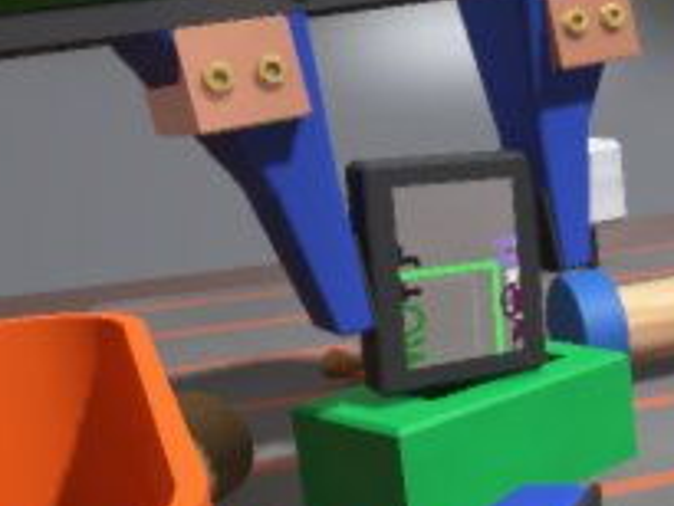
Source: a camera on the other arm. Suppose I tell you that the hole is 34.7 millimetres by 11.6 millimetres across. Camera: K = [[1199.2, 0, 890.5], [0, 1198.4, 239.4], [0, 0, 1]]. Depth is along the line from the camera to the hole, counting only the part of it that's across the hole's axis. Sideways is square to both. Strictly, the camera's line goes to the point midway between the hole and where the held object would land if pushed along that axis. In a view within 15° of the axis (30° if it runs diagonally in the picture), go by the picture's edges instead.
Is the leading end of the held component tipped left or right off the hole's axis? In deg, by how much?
Left, 2 deg

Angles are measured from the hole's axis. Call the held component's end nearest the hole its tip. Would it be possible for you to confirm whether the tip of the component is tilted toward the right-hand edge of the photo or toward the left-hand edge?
It is tilted toward the left-hand edge.

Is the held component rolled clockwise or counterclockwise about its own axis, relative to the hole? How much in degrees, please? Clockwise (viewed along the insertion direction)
Clockwise, 16 deg

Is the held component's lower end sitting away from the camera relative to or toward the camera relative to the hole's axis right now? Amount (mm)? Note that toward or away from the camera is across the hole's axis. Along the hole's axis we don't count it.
Can't tell exactly from this view: somewhere between 12.0 mm toward and 0.0 mm. I'd look again from closer, or from another side.

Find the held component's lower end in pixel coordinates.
x=458, y=378

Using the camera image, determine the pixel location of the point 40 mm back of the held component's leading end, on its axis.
x=443, y=180

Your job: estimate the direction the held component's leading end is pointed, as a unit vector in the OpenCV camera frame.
[0.02, 0.99, 0.15]

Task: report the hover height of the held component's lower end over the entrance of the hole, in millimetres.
1.5 mm

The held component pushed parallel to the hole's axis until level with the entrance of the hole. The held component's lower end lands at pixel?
x=459, y=385

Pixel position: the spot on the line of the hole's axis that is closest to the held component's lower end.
x=485, y=367

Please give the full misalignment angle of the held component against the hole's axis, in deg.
2 deg
